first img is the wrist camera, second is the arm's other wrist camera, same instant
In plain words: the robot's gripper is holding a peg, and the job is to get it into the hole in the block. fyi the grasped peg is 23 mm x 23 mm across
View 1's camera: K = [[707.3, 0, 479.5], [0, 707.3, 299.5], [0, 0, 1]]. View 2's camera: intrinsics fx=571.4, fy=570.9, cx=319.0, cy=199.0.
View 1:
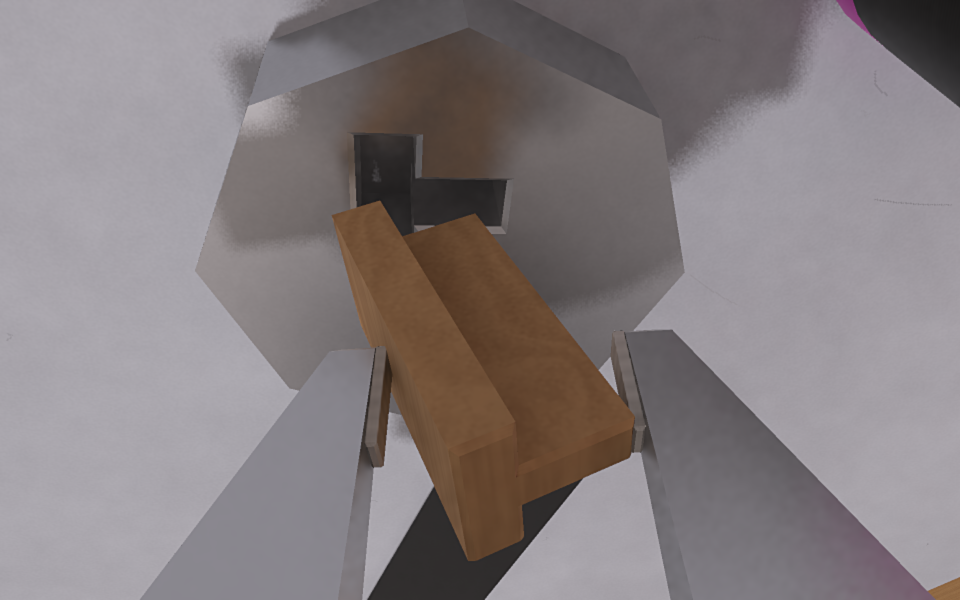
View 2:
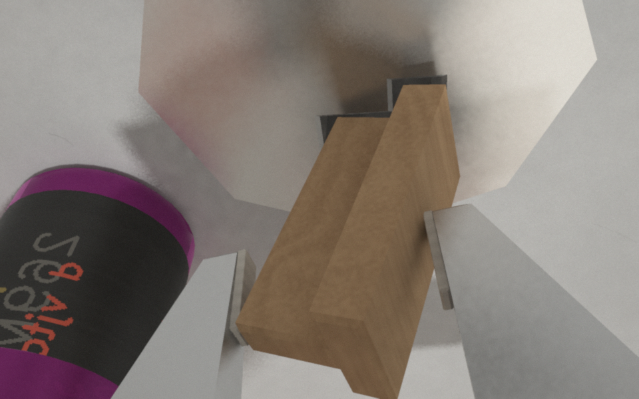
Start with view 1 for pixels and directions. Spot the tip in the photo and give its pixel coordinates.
[412, 249]
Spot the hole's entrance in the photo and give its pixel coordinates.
[431, 206]
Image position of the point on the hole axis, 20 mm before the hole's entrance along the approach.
[437, 284]
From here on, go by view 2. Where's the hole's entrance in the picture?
[380, 133]
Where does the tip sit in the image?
[396, 129]
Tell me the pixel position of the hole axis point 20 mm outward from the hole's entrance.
[382, 199]
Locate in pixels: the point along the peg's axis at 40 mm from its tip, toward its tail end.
[329, 298]
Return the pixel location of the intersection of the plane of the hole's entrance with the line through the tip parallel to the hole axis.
[395, 113]
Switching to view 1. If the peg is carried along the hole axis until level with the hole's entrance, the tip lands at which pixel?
[411, 229]
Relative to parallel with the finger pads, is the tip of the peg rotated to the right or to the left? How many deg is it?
Left, 23 degrees
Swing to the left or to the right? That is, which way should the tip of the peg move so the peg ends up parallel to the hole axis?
Right
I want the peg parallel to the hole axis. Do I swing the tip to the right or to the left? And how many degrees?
Right, 18 degrees
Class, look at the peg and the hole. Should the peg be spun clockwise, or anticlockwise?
clockwise
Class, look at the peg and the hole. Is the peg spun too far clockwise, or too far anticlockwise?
anticlockwise
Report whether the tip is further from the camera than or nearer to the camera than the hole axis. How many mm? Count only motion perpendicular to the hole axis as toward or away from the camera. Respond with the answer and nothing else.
Further, 5 mm
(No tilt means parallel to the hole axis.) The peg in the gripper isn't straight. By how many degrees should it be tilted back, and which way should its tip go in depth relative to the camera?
3°, tip toward the camera
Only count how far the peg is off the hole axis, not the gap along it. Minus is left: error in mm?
-4 mm
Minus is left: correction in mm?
4 mm
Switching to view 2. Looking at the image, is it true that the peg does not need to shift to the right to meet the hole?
Yes
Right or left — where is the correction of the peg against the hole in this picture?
Left
